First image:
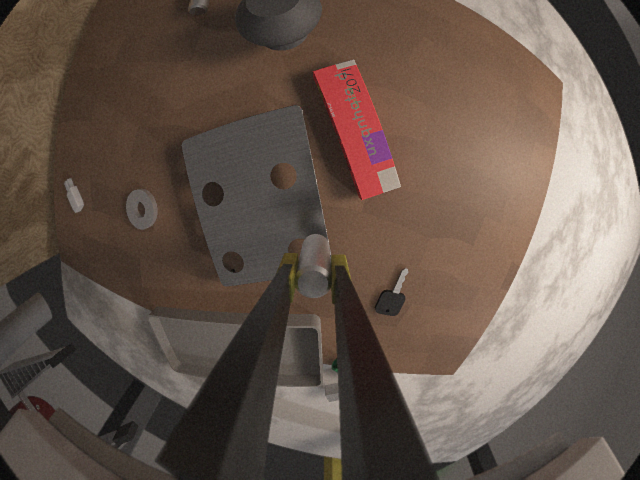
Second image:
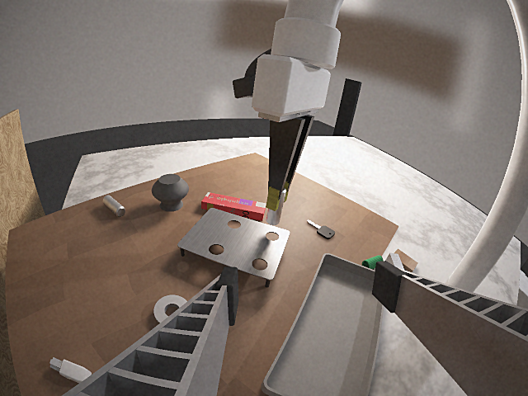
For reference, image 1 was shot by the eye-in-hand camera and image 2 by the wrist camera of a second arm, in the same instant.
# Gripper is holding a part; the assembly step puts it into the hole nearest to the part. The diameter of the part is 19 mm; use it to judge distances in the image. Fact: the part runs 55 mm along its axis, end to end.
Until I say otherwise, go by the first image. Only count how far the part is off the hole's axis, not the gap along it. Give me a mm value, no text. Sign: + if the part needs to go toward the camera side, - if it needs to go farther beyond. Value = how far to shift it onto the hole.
-10.4

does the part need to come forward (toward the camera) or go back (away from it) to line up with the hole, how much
back, 10.4 mm

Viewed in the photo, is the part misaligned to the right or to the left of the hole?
Right

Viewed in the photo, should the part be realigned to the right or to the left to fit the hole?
Left
